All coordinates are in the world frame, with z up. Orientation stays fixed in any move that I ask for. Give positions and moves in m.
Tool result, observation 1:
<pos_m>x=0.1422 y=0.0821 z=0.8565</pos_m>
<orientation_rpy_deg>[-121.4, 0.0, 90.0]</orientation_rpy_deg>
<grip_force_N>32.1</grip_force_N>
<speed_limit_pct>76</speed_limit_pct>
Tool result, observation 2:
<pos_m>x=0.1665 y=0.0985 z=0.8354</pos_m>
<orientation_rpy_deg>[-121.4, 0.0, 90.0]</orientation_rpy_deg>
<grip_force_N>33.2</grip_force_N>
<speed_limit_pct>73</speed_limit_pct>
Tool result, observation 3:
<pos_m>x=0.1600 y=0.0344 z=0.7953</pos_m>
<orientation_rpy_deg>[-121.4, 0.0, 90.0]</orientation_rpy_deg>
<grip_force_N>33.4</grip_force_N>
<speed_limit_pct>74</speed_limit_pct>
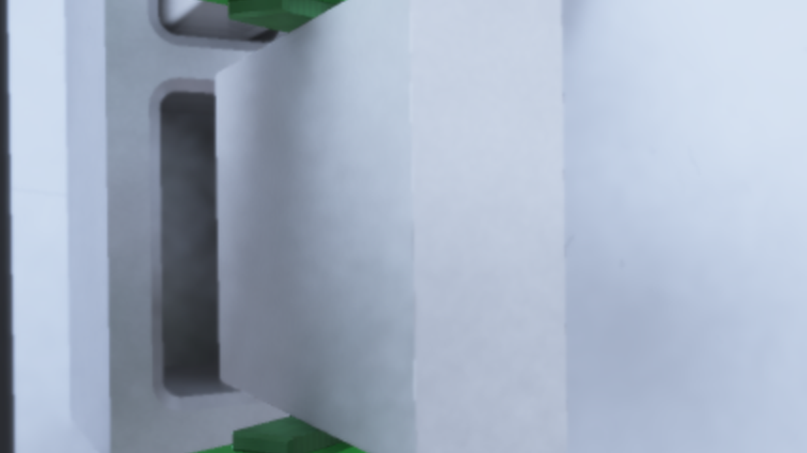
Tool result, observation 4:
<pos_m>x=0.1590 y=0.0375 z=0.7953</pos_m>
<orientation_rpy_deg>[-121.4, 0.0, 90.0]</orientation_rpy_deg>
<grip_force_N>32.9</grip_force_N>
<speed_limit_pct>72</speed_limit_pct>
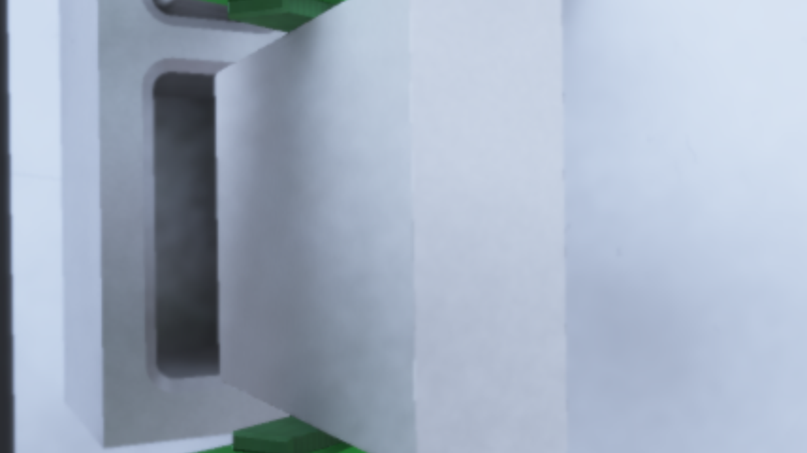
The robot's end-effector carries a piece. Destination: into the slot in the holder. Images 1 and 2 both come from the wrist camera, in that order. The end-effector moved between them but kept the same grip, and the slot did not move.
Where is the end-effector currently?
x=0.1590 y=0.0375 z=0.7953

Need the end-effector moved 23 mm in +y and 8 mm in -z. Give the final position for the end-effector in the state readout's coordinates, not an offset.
x=0.1590 y=0.0605 z=0.7873
